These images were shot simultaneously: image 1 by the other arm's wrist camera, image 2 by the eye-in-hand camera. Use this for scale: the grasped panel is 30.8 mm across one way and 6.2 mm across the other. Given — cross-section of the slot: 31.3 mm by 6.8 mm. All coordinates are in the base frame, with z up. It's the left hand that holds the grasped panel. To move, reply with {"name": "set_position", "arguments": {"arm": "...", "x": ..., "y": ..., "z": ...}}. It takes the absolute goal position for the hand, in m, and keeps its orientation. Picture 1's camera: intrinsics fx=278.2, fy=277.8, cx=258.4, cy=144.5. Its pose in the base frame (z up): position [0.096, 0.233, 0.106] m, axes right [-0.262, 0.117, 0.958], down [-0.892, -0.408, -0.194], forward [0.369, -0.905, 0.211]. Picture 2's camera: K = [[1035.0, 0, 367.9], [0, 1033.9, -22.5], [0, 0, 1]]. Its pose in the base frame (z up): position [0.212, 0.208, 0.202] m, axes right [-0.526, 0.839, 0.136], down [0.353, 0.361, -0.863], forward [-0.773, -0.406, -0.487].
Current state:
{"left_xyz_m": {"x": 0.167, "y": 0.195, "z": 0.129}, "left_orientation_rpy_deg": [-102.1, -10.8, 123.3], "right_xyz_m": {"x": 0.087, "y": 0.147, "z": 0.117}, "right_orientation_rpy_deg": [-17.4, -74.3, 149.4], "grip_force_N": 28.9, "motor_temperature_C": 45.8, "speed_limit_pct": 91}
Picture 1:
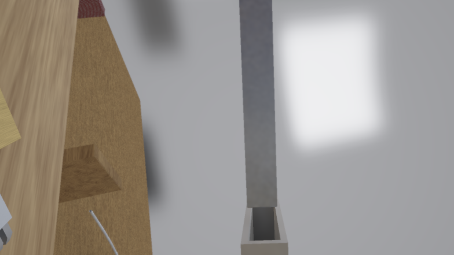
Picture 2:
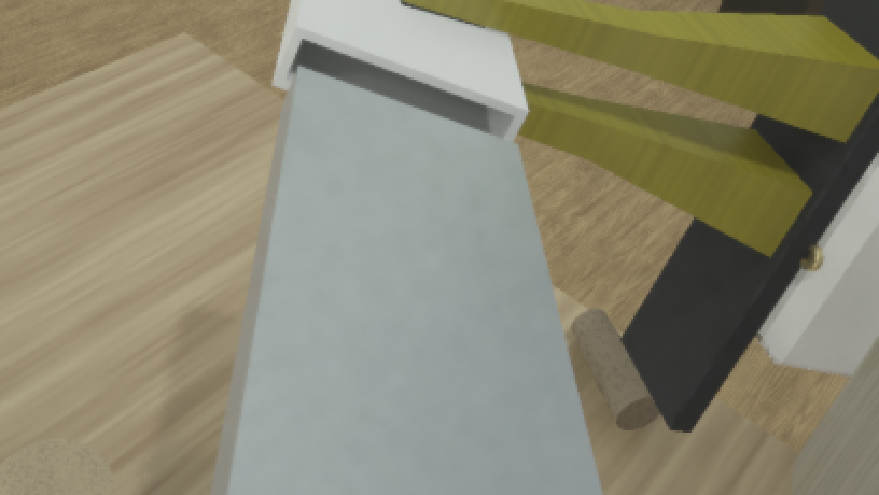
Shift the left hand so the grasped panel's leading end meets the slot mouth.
{"name": "set_position", "arguments": {"arm": "left", "x": 0.161, "y": 0.192, "z": 0.128}}
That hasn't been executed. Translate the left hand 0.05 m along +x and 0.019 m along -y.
{"name": "set_position", "arguments": {"arm": "left", "x": 0.217, "y": 0.176, "z": 0.129}}
